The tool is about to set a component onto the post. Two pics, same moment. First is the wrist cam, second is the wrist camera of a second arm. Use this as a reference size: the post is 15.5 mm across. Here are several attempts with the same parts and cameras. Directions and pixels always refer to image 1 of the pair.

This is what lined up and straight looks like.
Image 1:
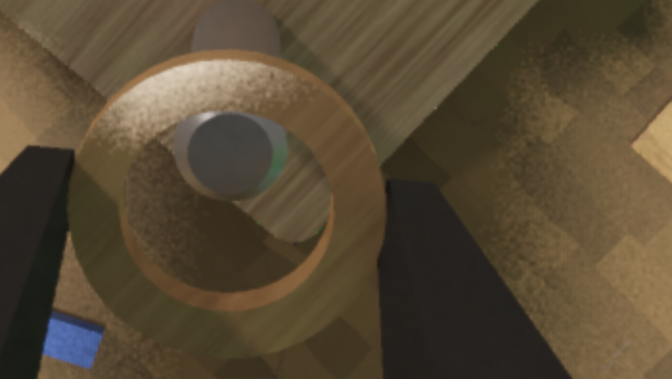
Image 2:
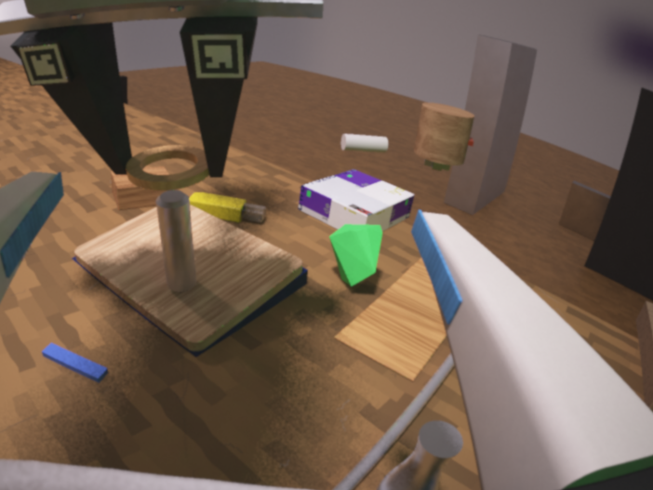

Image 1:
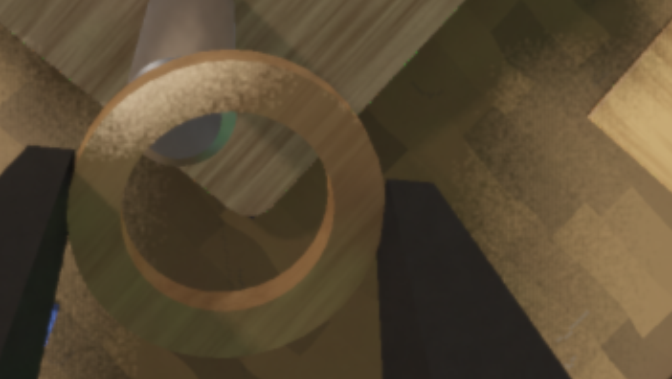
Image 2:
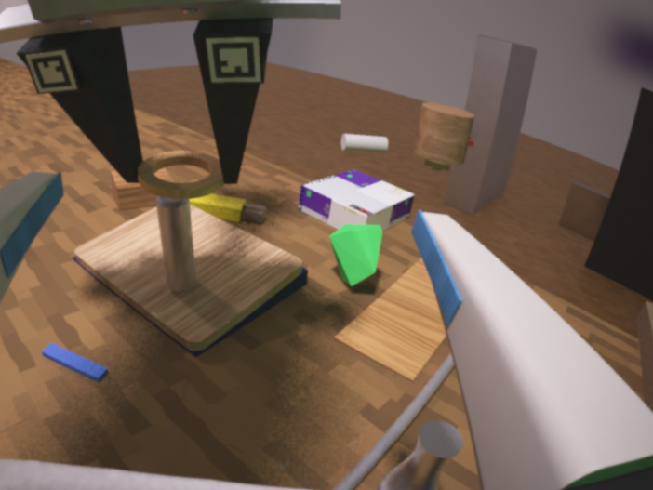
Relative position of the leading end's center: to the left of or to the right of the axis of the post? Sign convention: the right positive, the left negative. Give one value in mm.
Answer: 6.6
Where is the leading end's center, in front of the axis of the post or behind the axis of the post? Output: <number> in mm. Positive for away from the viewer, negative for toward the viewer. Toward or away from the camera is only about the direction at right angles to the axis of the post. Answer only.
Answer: 5.0
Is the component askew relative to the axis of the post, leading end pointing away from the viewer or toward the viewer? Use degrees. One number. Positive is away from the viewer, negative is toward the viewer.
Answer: 0
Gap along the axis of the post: 12.1 mm

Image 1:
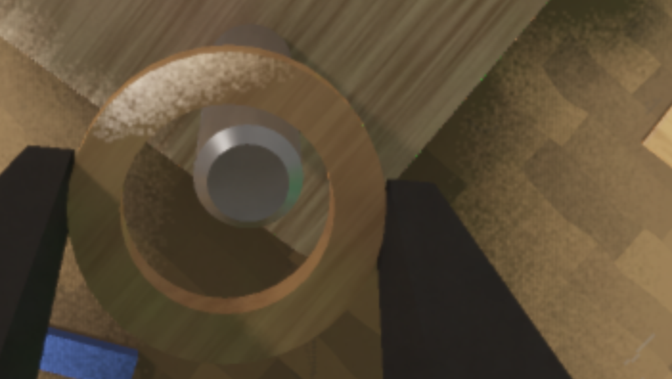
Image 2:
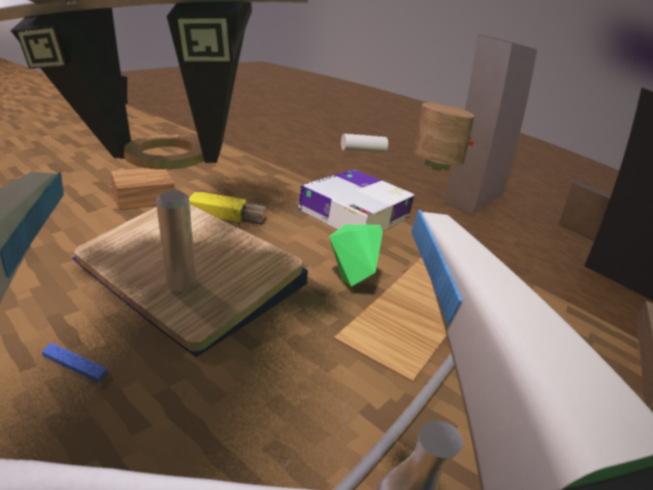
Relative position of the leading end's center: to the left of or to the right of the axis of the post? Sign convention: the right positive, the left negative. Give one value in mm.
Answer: -2.7
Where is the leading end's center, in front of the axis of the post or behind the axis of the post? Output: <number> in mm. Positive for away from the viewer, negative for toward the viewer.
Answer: -6.1
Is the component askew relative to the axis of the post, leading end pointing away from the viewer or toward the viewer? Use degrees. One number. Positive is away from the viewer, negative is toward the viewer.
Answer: 6
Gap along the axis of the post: 17.5 mm

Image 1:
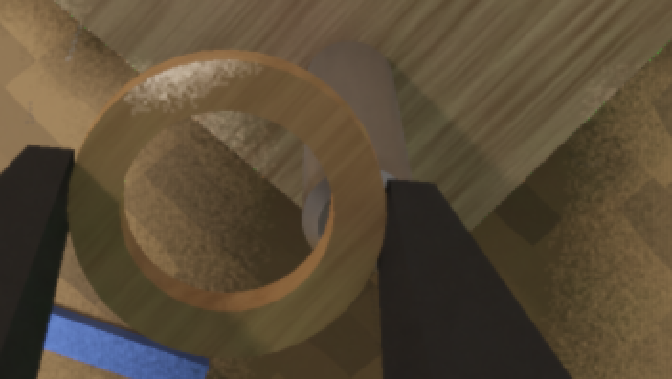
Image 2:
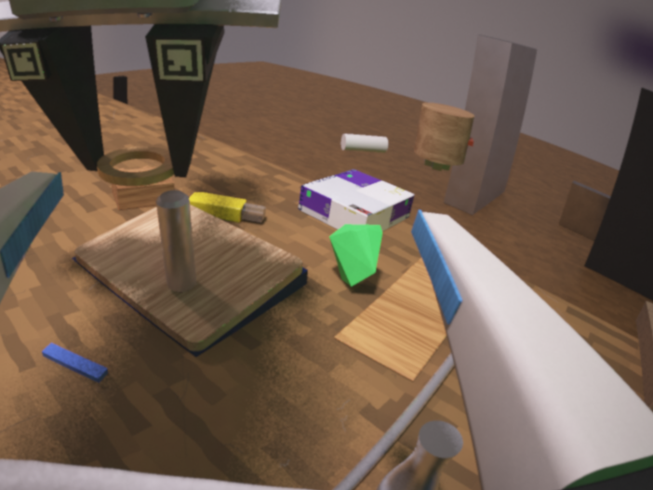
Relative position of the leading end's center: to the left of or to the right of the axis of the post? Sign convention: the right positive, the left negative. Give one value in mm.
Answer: -17.1
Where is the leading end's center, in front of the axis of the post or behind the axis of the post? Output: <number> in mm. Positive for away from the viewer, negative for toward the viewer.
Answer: -8.5
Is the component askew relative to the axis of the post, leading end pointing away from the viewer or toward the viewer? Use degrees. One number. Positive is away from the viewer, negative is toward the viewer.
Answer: 2
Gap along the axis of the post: 9.7 mm

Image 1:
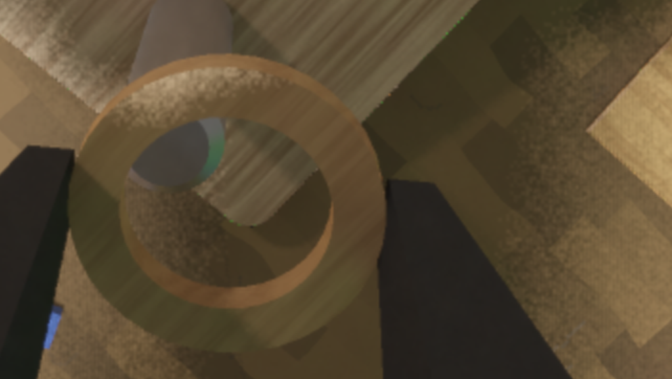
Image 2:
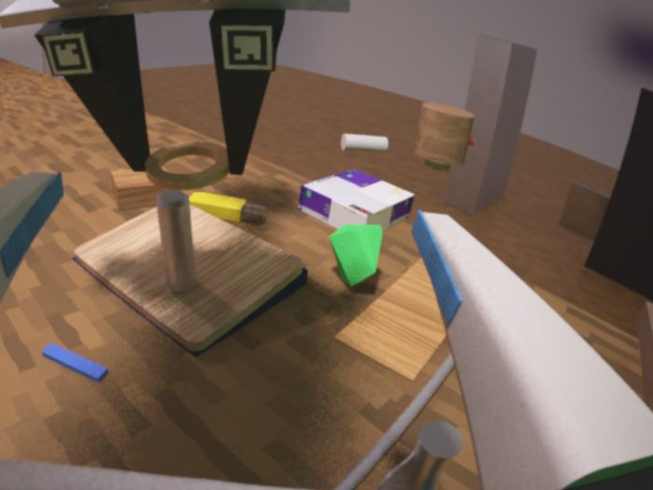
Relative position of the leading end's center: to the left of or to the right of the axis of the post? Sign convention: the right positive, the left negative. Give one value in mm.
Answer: 8.6
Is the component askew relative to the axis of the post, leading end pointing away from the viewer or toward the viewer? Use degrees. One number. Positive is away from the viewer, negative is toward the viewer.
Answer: -3
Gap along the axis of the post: 14.0 mm

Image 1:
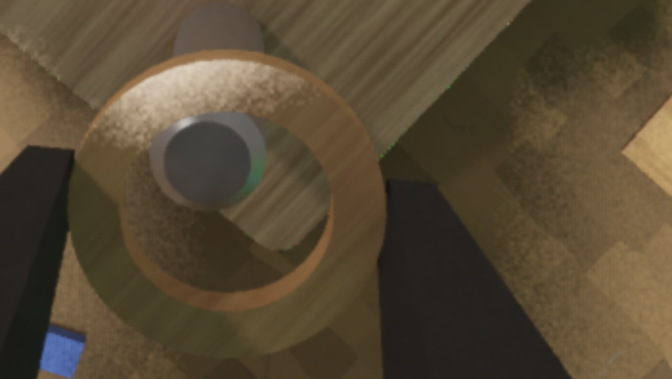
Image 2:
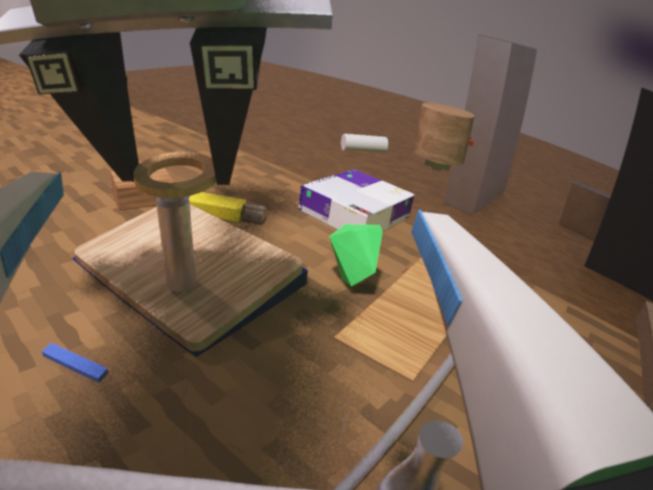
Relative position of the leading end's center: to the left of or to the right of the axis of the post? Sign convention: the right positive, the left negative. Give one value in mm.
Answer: 2.9
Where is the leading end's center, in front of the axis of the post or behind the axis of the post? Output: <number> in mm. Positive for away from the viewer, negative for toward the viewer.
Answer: 0.0
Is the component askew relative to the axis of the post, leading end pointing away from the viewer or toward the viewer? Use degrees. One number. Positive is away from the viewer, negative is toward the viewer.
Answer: 0
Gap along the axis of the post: 9.5 mm
